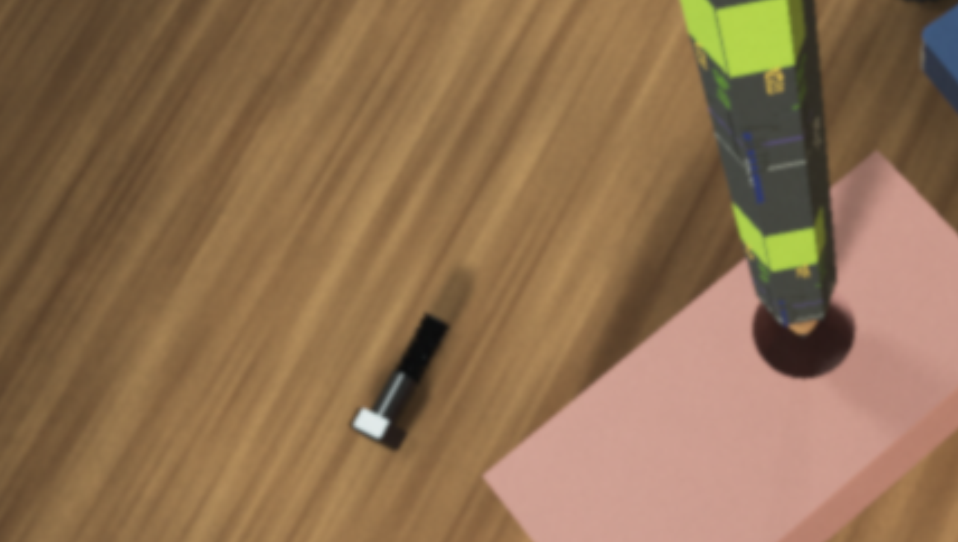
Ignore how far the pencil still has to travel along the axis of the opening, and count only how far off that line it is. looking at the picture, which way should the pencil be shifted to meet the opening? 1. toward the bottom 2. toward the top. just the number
2
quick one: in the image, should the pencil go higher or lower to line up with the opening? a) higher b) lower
a
